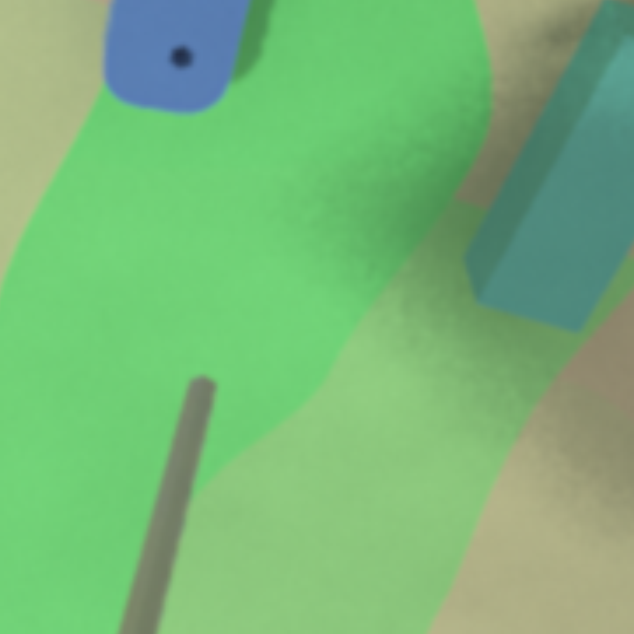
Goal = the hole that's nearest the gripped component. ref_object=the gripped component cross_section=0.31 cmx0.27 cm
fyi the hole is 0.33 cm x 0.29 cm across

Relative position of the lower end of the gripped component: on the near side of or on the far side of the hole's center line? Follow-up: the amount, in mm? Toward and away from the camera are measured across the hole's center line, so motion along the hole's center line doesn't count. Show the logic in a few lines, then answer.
Tip at (202, 387), hole at (181, 57)
Gap along the axis ≈ 69.7 mm
Pushed straight in, it lands at (181, 57)
Its miss has a component of 0.2 px to the far side
Scale that way ≈ 7.07 px/mm
Offset = 0.2 / 7.07 = 0.0 mm
Answer: 0.0 mm
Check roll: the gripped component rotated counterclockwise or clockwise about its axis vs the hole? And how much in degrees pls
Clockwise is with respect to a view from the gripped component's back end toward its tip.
Can't tell exactly from this view: probably between 15° clockwise and 23° counterclockwise. I'd look again from closer, or from another side.
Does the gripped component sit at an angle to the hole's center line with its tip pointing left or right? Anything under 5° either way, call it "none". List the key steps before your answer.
Tip at (202, 387)
30 mm back along its center line: (159, 550)
If it were straight, that would be at (217, 613)
The difference has a component of 52.5 px left
At about 12.58 px/mm, that's 52.5 / 12.58 = 4.2 mm
Its back end leans asin(4.2 / 30) = 8° that way, so its tip points right
Answer: Right
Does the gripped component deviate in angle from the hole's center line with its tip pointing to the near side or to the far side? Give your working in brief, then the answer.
Tip at (202, 387)
30 mm back along its center line: (159, 550)
If it were straight, that would be at (217, 613)
The difference has a component of 58.1 px to the near side
At about 9.21 px/mm, that's 58.1 / 9.21 = 6.3 mm
Its back end leans asin(6.3 / 30) = 12° that way, so its tip points to the far side
Answer: Far side
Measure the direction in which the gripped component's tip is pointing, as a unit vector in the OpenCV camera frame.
[0.19, -0.39, 0.90]
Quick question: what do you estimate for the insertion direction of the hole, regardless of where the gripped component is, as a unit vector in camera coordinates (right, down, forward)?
[0.03, -0.57, 0.82]
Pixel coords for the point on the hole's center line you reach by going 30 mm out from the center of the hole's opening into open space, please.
(189, 175)
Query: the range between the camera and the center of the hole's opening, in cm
22.4 cm
